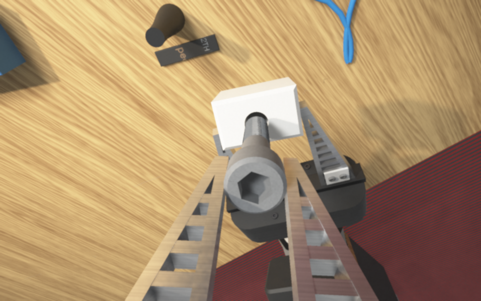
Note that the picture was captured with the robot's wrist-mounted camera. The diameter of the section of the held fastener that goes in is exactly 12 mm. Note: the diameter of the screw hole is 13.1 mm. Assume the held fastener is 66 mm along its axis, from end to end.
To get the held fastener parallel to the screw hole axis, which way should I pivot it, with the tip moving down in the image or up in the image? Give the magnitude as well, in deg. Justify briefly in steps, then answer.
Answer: Tip at [256, 127]
50 mm back along its center line: [255, 165]
If it were straight, that would be at [255, 165]
The difference has a component of 0.0 px down in the image
At about 2.68 px/mm, that's 0.0 / 2.68 = 0.0 mm
Its back end leans asin(0.0 / 50) = 0° that way
=> 0°
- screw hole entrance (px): [256, 123]
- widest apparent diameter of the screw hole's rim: 24 px
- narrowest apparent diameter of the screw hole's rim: 23 px
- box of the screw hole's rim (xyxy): [244, 111, 268, 135]
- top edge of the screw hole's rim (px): [256, 111]
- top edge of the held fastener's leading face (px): [256, 116]
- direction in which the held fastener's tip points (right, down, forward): [0.06, -0.34, 0.94]
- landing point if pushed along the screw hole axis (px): [256, 123]
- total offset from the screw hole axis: 0.0 mm
